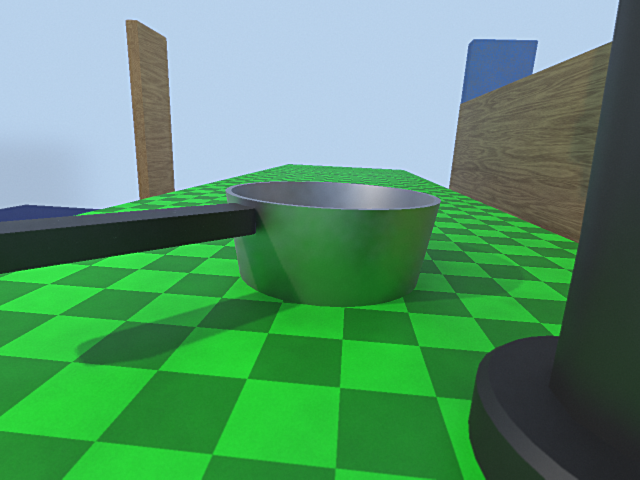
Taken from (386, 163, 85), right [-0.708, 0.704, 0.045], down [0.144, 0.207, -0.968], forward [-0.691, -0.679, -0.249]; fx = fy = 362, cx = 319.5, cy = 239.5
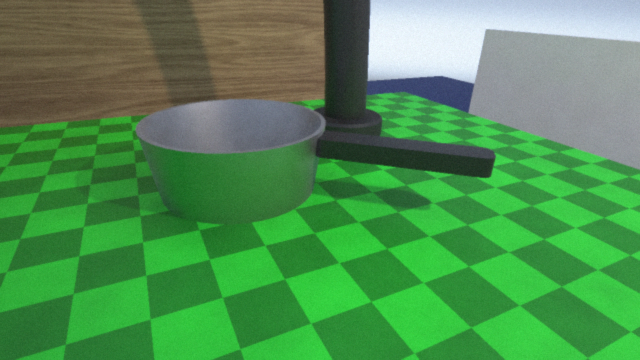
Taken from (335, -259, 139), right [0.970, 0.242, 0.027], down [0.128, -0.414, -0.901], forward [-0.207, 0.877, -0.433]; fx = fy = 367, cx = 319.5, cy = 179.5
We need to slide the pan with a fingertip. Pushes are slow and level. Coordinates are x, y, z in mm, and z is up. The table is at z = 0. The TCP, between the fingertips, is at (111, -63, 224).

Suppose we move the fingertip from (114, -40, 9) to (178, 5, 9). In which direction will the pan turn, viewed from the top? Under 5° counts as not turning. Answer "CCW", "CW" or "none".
CW

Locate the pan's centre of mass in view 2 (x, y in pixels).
(247, 163)
